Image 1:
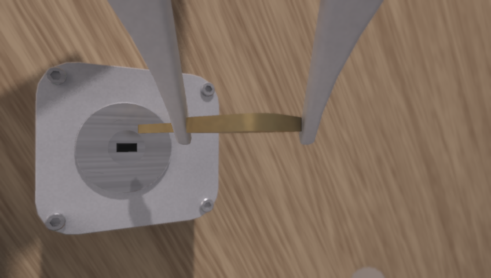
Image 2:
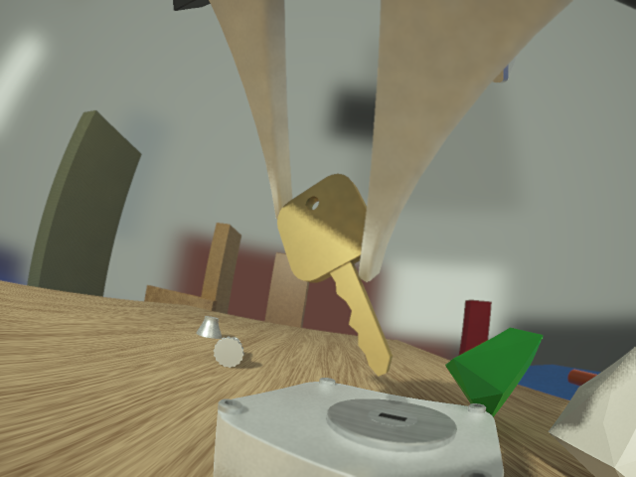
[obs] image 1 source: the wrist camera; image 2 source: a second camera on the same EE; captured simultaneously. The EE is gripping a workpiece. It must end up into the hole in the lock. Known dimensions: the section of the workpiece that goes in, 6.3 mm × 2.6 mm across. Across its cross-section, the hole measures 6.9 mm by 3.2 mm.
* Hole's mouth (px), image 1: x=126, y=147
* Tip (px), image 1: x=140, y=129
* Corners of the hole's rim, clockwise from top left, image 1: x=116, y=143, x=137, y=142, x=137, y=152, x=116, y=152
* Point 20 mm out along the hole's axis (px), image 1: x=135, y=150
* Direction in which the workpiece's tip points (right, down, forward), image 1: [-0.86, 0.01, 0.51]
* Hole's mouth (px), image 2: x=392, y=417
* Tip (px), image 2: x=383, y=373
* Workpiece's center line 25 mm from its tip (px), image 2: x=344, y=275
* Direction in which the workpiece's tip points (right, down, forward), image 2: [0.33, 0.84, -0.42]
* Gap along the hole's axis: 12 mm
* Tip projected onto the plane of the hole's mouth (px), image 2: x=374, y=422
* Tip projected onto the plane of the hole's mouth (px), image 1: x=134, y=129
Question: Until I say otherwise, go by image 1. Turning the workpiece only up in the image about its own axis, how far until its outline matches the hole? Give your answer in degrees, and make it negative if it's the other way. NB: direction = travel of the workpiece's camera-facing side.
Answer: 1
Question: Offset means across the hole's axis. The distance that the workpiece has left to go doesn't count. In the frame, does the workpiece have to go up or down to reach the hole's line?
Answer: It has to go down in the frame.
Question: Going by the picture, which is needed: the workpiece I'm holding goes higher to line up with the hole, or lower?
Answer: lower
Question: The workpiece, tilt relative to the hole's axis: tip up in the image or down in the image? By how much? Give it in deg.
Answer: 1° down
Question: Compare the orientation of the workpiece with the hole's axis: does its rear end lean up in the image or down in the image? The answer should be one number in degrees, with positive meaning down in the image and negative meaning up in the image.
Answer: -1
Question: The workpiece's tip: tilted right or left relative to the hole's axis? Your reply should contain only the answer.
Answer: Left
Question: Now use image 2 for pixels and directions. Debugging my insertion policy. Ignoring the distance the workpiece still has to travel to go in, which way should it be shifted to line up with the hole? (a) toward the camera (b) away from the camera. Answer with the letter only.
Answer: b
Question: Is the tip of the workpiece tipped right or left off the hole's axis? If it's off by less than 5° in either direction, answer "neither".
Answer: Right
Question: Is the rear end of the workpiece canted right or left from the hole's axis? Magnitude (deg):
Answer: 30° left
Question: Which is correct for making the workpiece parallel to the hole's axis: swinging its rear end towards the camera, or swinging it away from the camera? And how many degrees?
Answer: 7° towards
